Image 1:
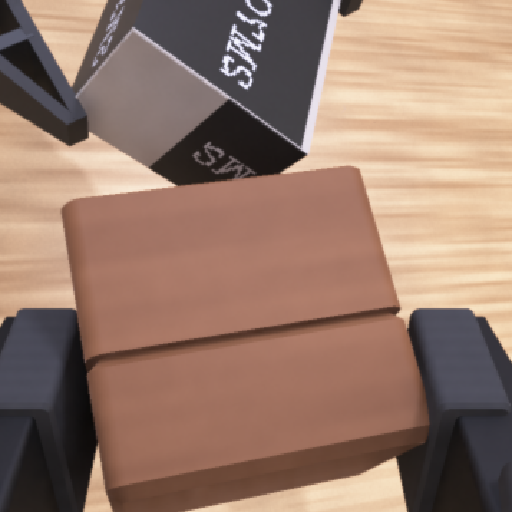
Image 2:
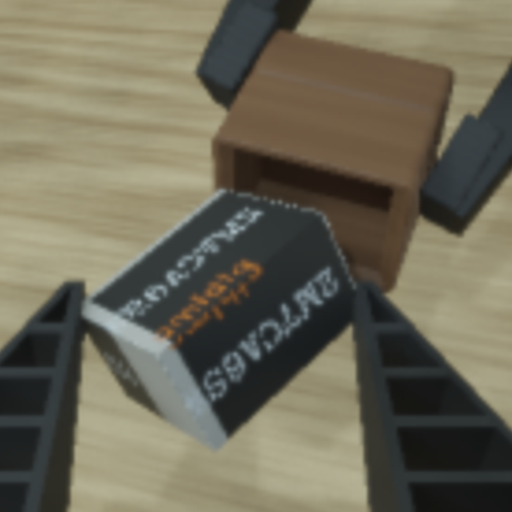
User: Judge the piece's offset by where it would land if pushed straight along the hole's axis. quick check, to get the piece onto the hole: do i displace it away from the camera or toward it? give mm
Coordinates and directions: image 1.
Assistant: away from the camera, 6 mm
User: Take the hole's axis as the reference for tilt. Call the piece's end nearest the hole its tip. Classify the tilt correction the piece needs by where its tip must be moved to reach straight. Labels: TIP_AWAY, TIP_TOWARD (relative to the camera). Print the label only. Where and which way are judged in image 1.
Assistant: TIP_AWAY
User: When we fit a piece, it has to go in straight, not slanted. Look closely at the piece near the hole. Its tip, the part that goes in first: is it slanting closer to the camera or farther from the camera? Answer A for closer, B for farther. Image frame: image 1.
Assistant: A
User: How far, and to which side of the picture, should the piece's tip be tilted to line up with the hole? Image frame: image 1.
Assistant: 23° to the right
